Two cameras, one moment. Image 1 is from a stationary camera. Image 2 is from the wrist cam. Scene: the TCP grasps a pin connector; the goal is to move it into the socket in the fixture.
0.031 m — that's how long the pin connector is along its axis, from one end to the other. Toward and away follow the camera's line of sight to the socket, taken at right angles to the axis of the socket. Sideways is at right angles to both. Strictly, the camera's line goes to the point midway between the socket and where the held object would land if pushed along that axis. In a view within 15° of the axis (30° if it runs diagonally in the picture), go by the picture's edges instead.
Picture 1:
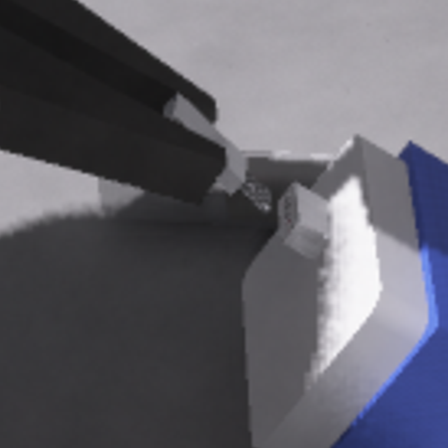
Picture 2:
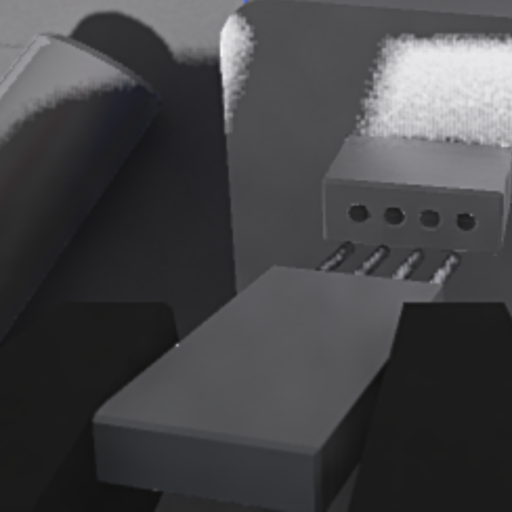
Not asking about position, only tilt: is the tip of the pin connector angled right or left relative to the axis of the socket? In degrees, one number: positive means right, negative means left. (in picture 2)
12
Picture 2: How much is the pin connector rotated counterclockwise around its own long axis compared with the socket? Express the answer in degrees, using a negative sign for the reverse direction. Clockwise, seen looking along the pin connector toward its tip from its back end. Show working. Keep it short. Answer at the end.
Across its tip, its midline runs from [342, 247] to [461, 259]
Matched to the socket, that would run from [342, 243] to [461, 264]
So it's rolled about 4° counterclockwise
Answer: 4
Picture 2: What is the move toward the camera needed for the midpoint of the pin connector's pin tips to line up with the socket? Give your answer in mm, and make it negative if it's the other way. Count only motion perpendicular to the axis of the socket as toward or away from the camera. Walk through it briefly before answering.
Picture 2: tip at [401, 253], socket at [411, 218]
Picture 1: tip at [268, 205], socket at [287, 211]
Let g be the gap along the axis, d the offset away from picture 2's camera, and s the offset to the right in picture 2
s ≈ 0.2 mm
In picture 2 it looks 3.2 mm out along the axis: 0.57 g + 0.82 d = 3.2
In picture 1 it looks 4.2 mm out along the axis: 0.95 g + 0.22 d - 0.24 s = 4.2
Solving: g = 4.3 mm, d = 0.9 mm
Answer: 0.9
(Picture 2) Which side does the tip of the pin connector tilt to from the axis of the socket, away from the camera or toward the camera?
Away
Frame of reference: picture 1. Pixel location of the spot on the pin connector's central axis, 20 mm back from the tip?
[205, 144]
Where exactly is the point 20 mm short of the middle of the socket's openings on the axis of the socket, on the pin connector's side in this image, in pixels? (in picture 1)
[213, 169]
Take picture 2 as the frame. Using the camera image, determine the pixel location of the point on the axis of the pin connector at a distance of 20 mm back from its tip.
[295, 367]
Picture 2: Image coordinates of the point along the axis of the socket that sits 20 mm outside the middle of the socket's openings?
[357, 364]
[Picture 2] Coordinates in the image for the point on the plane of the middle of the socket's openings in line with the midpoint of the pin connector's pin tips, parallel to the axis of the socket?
[410, 227]
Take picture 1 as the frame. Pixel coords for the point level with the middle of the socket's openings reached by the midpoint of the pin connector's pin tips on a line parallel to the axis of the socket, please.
[284, 214]
